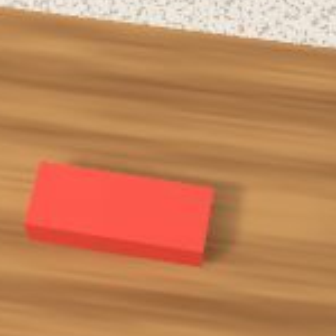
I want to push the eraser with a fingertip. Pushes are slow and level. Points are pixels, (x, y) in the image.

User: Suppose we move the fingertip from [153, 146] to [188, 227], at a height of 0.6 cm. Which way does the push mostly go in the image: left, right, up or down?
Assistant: down

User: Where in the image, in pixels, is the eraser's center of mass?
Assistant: [120, 214]

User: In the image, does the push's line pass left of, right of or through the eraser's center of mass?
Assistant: Right of it

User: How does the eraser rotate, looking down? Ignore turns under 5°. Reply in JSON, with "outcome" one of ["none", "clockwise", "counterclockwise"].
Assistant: {"outcome": "clockwise"}
